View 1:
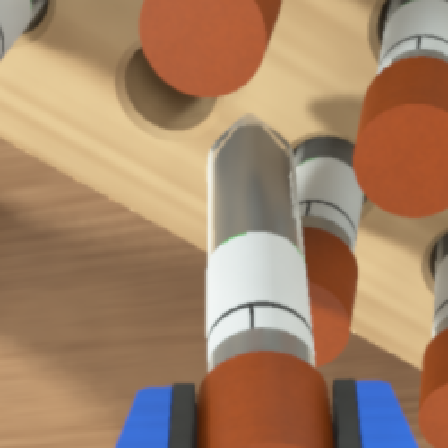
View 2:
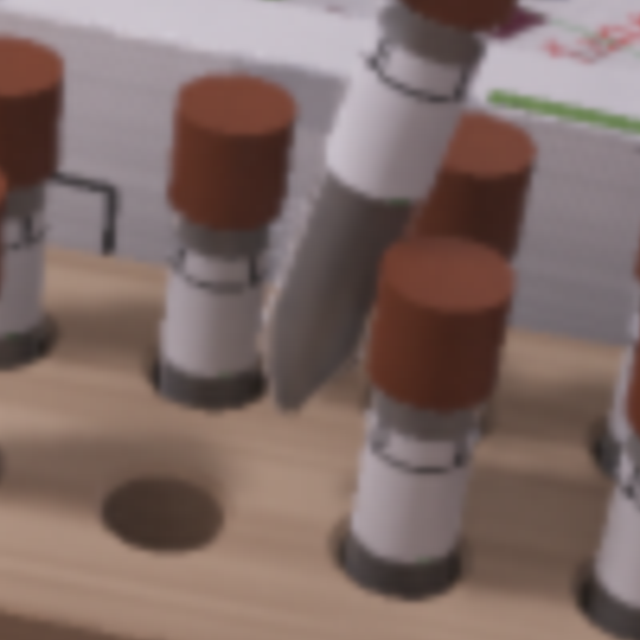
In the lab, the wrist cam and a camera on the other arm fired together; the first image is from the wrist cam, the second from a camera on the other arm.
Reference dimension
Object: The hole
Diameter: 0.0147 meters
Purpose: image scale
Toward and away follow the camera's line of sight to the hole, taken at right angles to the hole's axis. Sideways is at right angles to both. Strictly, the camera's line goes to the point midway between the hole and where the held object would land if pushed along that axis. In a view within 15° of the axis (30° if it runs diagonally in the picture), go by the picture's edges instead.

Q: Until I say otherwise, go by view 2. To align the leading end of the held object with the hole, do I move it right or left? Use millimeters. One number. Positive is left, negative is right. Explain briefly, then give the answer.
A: Leading end at (283, 409), hole at (163, 506)
Gap along the axis ≈ 11.5 mm
Pushed straight in, it lands at (273, 485)
Its miss has a component of 106.7 px right
Scale that way ≈ 8.32 px/mm
Offset = 106.7 / 8.32 = 12.8 mm
Answer: 12.8
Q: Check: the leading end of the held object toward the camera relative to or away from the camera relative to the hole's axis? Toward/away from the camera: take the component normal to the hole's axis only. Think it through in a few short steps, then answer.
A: View 2: leading end at (283, 409), hole at (163, 506)
View 1: leading end at (249, 122), hole at (169, 89)
Let g be the gap along the axis, d the offset away from view 2's camera, and s the offset to the right in view 2
s ≈ 12.8 mm
In view 2 it looks 12.8 mm out along the axis: 0.77 g + 0.63 d - 0.02 s = 12.8
In view 1 it looks -1.4 mm out along the axis: 0.46 g - 0.88 d - 0.08 s = -1.4
Solving: g = 11.6 mm, d = 6.5 mm
Answer: Away
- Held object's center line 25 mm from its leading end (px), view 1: (254, 224)
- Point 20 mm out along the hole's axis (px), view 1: (140, 150)
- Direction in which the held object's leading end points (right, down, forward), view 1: [-0.04, -0.73, 0.68]
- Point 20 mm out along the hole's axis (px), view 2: (176, 371)
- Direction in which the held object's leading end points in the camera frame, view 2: [-0.26, 0.77, 0.58]
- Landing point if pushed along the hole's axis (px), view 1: (260, 88)
